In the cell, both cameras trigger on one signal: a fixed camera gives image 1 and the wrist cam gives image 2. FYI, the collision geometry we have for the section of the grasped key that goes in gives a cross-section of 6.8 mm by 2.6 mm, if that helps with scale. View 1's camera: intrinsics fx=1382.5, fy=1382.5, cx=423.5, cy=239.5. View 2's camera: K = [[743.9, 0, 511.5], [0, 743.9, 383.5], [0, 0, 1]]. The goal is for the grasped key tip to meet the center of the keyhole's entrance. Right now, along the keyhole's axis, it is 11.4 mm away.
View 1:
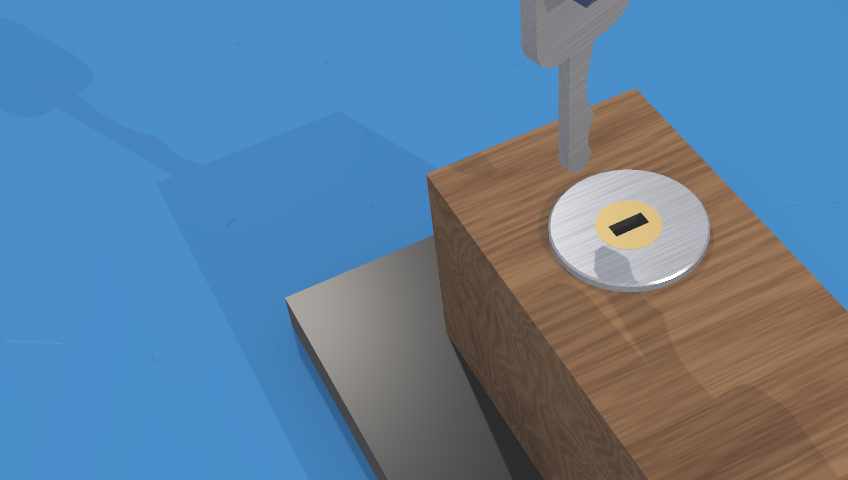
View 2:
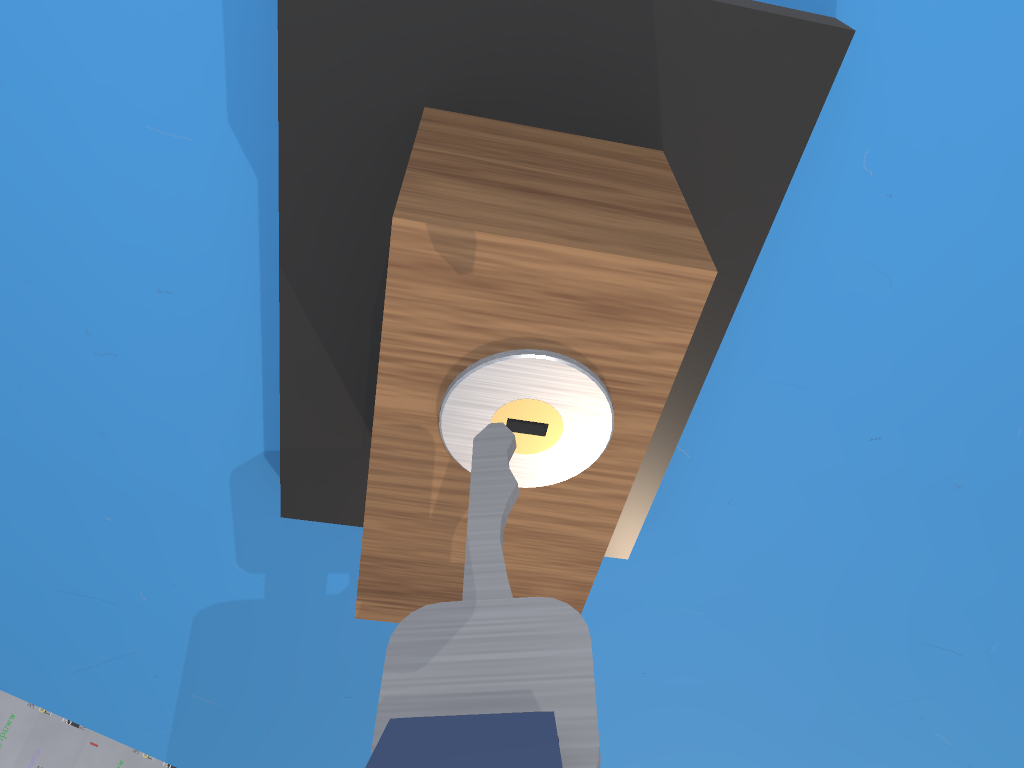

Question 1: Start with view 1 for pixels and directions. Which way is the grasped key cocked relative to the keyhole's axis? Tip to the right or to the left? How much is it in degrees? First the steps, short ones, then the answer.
Tip at (575,168)
30 mm back along its center line: (577,48)
If it were straight, that would be at (573,44)
The difference has a component of 4.0 px to the right
At about 5.84 px/mm, that's 4.0 / 5.84 = 0.7 mm
Its back end leans asin(0.7 / 30) = 1° that way, so its tip points to the left
Answer: Left, 1°
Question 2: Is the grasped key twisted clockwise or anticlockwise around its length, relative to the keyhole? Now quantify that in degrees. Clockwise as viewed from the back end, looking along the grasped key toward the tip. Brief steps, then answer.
Across its tip, its midline runs from (570,164) to (580,171)
Matched to the keyhole, that would run from (572,163) to (579,172)
So it's rolled about 17° anticlockwise
Answer: Anticlockwise, 17°
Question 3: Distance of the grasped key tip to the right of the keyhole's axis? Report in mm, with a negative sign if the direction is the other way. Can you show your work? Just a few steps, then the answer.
Tip at (575,168), keyhole at (628,224)
Gap along the axis ≈ 11.4 mm
Pushed straight in, it lands at (576,209)
Its miss has a component of 52.3 px to the left
Scale that way ≈ 5.22 px/mm
Offset = 52.3 / 5.22 = 10.0 mm
Answer: -10.0
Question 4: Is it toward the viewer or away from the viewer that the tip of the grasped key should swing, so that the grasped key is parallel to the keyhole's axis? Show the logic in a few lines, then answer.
Tip at (575,168)
30 mm back along its center line: (577,48)
If it were straight, that would be at (573,44)
The difference has a component of 4.7 px toward the viewer
At about 3.74 px/mm, that's 4.7 / 3.74 = 1.3 mm
Its back end leans asin(1.3 / 30) = 2° that way, so its tip points away from the viewer
Answer: Toward
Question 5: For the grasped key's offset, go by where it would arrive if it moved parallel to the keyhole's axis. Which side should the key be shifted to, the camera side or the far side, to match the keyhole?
The camera side, 3.9 mm.
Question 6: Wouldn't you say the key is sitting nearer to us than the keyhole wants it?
No
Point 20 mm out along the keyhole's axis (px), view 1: (630,149)
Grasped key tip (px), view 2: (497,428)
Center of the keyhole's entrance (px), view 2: (526,427)
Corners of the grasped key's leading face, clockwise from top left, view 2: (489,423), (502,422), (504,434), (491,435)
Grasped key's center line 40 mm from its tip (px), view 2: (489,670)
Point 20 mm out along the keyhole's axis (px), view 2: (529,512)
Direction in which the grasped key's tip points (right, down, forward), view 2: [0.01, -0.64, 0.76]
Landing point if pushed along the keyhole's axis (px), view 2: (498,384)
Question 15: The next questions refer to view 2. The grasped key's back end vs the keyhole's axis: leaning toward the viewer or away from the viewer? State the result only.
Away
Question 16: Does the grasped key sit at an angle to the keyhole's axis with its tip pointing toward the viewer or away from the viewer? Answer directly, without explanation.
Toward
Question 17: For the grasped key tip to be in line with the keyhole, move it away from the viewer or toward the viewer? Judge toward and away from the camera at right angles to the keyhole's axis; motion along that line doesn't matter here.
Away
